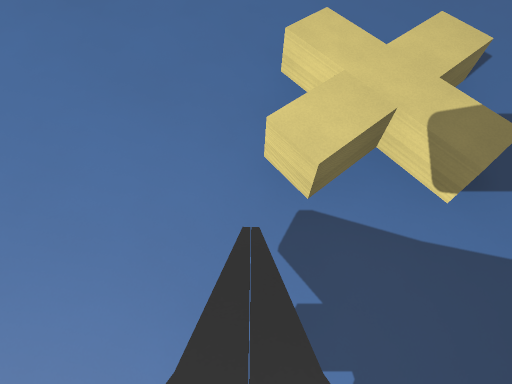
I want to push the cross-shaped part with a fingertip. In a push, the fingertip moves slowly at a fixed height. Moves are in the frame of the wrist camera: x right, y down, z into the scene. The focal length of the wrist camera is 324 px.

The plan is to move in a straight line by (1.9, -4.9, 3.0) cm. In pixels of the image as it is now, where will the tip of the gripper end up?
(295, 116)

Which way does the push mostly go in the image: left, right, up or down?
up

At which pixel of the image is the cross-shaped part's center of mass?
(381, 95)

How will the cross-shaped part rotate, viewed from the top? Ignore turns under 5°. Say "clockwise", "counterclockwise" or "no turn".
clockwise

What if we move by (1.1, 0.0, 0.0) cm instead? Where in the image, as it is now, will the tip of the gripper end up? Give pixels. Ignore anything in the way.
(282, 244)

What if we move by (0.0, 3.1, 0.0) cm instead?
(250, 337)

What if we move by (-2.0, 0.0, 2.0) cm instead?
(200, 236)

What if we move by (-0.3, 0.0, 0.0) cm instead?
(243, 244)
